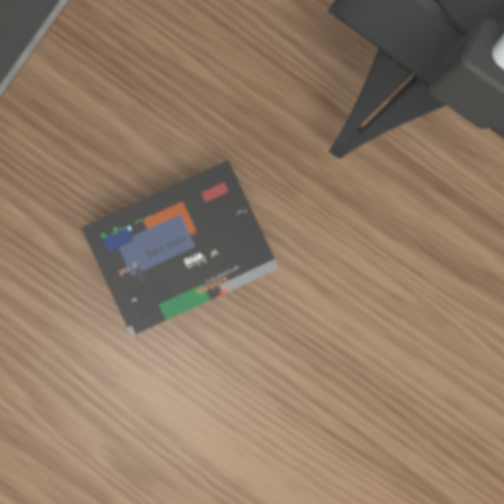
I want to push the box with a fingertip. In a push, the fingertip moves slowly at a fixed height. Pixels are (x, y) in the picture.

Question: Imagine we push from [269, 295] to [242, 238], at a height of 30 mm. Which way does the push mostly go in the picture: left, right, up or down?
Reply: up

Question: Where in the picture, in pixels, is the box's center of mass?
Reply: [177, 249]

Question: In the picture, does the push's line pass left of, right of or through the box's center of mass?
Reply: Right of it

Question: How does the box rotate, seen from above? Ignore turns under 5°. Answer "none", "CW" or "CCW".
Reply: CCW
